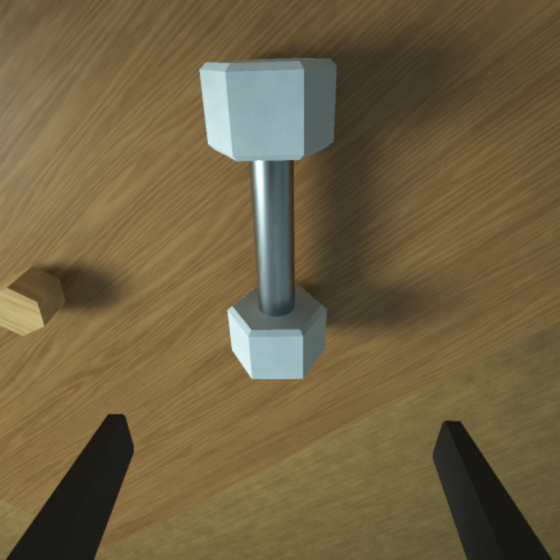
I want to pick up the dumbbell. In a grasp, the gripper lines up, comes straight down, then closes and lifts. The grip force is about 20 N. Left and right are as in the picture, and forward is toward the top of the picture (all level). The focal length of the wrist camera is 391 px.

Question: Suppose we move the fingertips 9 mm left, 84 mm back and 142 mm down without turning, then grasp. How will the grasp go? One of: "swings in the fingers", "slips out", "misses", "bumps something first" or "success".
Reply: swings in the fingers

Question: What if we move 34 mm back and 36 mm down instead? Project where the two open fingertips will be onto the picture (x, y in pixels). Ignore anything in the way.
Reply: [176, 411] and [391, 415]

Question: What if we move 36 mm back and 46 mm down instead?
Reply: [182, 398] and [386, 401]

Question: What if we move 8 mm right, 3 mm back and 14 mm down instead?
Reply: [170, 402] and [445, 407]
